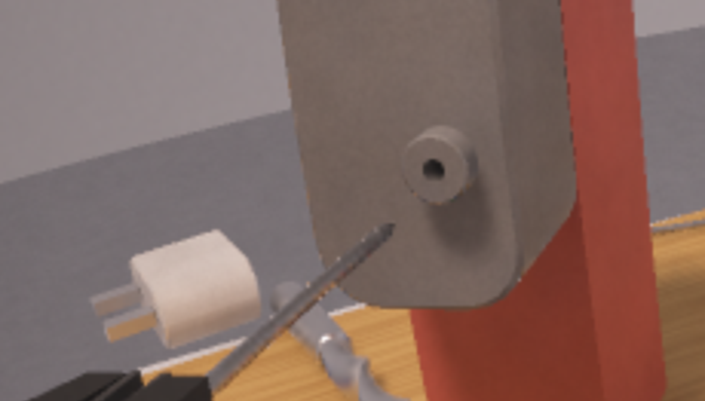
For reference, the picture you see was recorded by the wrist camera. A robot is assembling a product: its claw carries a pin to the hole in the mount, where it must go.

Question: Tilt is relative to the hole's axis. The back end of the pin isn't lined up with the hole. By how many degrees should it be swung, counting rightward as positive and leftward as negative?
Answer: -2°

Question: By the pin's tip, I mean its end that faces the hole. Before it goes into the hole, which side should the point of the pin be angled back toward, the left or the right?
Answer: It should be angled back toward the right.

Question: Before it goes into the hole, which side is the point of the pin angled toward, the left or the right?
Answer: It's angled toward the left.

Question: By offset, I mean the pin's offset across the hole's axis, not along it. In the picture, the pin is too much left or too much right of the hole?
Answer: Too much left

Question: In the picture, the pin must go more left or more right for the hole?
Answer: More right

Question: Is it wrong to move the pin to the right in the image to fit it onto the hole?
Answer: No

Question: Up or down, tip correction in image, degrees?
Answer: Up 3°

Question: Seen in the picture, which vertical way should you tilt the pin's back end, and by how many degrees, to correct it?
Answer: Down, 3°

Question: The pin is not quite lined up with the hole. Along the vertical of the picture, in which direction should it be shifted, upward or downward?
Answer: Upward

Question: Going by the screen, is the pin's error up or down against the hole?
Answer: The error is down on the screen.

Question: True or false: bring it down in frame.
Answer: False
